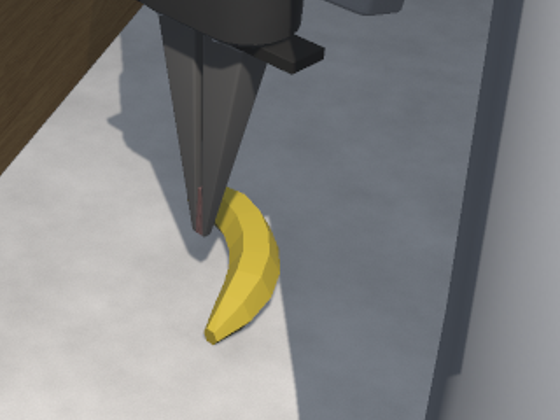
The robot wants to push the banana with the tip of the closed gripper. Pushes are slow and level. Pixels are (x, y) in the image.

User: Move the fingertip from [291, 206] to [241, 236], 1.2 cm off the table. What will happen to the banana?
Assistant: It slides, and turns counterclockwise by about 10° (seen from above).

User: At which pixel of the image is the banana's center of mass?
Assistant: [241, 250]

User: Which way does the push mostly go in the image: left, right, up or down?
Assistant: left
